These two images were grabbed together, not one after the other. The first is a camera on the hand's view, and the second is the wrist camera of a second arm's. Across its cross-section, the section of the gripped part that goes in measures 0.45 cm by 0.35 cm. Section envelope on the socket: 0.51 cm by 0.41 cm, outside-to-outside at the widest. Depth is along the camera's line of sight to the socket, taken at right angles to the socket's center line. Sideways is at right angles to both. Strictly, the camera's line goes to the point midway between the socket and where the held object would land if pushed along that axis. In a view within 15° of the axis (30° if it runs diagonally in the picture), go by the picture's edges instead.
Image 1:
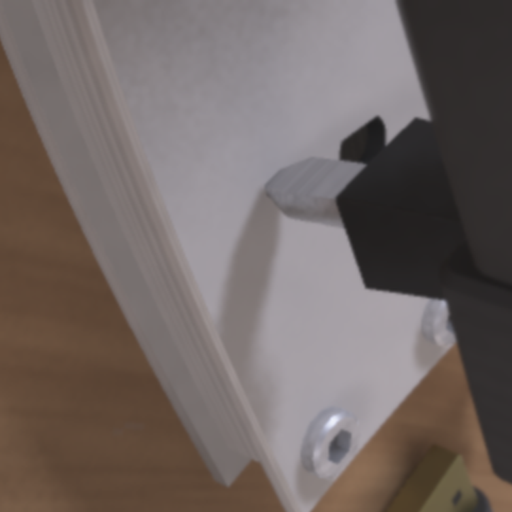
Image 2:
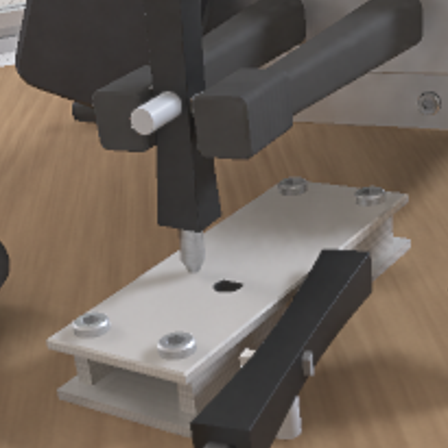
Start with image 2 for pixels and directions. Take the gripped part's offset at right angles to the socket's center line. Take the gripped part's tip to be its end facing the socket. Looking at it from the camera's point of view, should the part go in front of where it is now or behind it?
front

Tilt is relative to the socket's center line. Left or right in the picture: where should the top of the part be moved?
Left

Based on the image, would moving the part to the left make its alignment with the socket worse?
Yes

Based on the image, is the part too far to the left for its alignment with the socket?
Yes

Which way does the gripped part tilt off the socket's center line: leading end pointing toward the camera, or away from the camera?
Away
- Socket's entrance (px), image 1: (363, 146)
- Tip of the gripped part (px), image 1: (274, 183)
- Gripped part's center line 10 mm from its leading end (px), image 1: (390, 202)
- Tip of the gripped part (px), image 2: (194, 270)
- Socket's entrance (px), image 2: (228, 285)
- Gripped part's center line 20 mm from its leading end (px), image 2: (185, 166)
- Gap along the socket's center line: 0 mm
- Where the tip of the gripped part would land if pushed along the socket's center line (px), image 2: (194, 271)
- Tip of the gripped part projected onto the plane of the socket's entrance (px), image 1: (272, 182)

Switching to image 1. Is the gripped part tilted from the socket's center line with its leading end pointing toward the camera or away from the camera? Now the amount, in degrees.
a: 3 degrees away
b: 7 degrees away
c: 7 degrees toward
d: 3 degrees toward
d

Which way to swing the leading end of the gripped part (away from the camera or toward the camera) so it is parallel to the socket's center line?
Away
